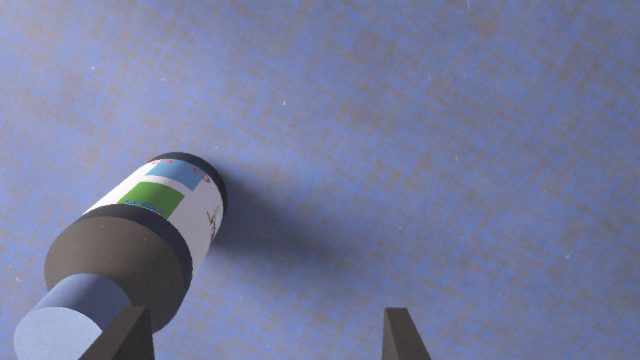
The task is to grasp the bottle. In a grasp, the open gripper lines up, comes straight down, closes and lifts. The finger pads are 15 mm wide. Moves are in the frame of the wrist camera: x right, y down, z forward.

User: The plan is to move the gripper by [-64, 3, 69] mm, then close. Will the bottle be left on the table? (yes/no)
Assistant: no

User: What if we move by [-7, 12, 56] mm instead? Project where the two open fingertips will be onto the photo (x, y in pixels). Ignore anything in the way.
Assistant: [190, 318] and [337, 319]

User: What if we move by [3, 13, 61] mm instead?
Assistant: [225, 318] and [369, 318]

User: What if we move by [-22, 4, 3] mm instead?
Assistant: [49, 348] and [272, 348]
